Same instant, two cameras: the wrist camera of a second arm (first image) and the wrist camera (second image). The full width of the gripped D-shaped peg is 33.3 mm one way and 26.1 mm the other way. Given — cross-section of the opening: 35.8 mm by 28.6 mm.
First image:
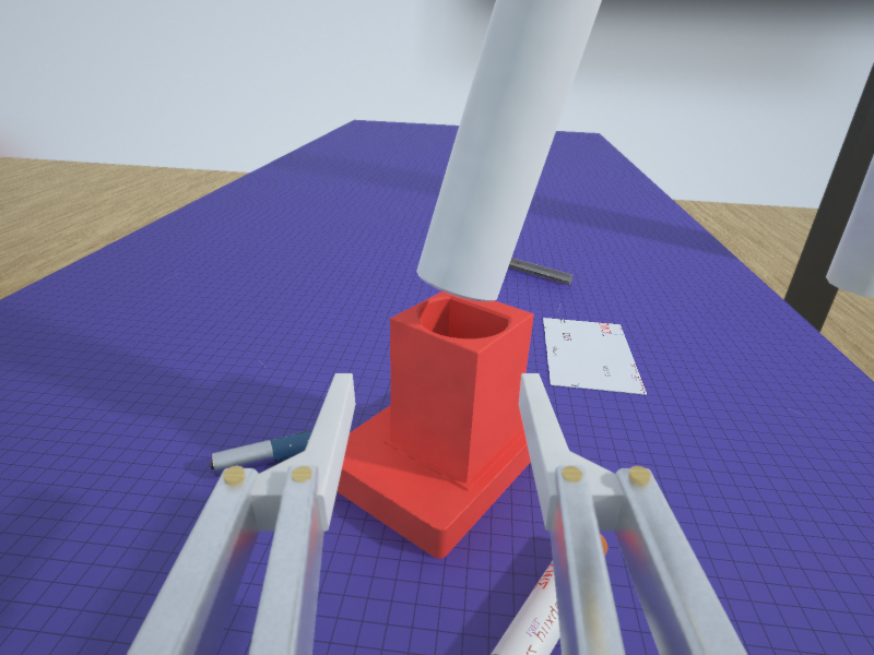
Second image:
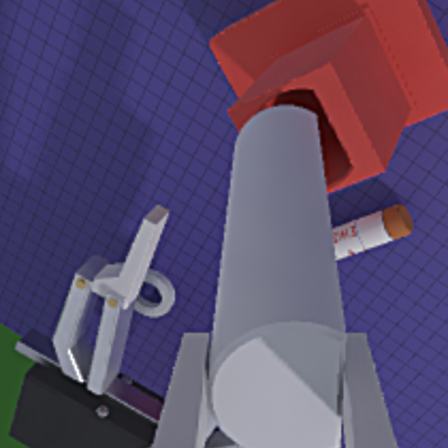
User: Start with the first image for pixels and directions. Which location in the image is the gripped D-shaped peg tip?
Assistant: (457, 285)
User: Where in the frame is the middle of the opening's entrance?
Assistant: (463, 315)
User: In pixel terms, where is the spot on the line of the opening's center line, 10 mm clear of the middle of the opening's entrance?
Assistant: (465, 292)
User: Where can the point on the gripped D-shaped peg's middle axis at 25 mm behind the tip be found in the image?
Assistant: (478, 222)
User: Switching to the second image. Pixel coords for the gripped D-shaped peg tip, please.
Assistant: (285, 153)
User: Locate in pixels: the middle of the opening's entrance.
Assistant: (304, 141)
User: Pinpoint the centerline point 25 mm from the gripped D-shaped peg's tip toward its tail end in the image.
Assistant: (286, 185)
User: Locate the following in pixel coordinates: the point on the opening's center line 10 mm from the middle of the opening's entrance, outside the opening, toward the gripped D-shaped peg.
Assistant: (297, 152)
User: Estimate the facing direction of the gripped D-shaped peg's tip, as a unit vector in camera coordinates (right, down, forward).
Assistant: [0.00, -0.50, 0.87]
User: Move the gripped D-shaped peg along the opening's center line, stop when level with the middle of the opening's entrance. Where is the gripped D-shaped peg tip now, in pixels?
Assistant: (296, 138)
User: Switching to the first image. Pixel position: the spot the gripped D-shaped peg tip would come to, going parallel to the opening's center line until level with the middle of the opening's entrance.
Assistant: (456, 316)
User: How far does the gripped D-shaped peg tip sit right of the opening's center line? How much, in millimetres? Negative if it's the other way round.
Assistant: -2.9
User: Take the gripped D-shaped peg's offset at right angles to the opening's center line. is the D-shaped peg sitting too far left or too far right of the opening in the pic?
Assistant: too far left
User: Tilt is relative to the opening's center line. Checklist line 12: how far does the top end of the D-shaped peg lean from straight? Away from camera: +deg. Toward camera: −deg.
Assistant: 10°
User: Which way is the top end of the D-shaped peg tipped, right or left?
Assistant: It's tipped right.
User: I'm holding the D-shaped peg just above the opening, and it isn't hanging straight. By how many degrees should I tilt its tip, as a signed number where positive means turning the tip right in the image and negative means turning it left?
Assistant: 14°
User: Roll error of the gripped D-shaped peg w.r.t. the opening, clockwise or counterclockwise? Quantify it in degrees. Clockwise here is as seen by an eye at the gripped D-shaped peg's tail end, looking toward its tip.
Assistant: 29 deg clockwise
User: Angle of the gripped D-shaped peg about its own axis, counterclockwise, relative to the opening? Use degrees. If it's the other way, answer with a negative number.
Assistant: -29
